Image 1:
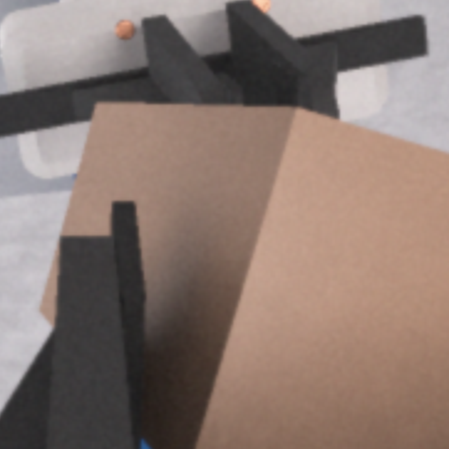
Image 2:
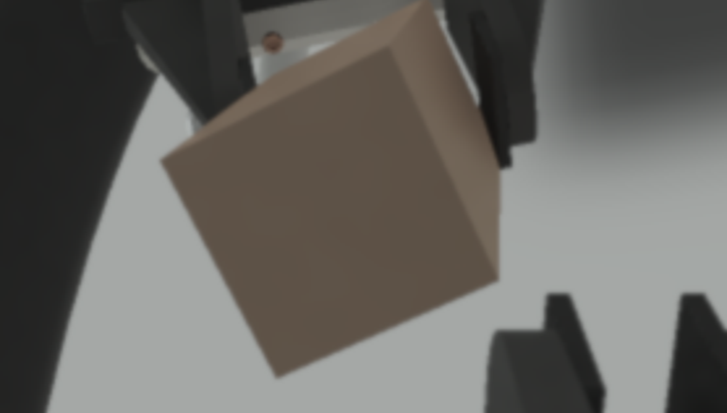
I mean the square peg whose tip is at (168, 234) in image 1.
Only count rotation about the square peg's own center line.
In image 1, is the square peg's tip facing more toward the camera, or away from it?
Away
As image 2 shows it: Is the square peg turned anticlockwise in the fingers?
Yes
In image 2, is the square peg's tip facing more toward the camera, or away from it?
Toward
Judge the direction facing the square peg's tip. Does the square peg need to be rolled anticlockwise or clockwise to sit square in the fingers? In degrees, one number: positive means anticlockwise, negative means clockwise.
-16
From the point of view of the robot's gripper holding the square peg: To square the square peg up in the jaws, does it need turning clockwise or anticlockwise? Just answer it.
Anticlockwise
